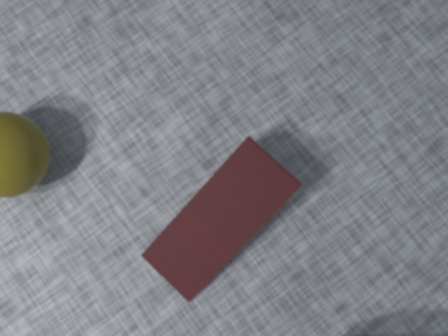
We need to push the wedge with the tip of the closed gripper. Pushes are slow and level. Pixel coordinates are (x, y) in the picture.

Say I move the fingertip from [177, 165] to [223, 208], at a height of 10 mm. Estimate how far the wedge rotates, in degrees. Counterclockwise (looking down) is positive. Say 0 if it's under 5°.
24
